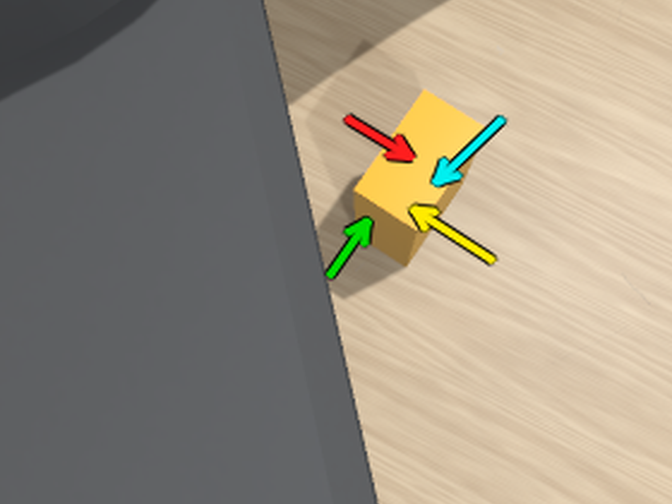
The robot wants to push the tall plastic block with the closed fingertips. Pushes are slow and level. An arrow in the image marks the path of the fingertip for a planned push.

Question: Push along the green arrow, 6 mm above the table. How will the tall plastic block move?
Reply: It slides, and turns clockwise by about 35° (seen from above).
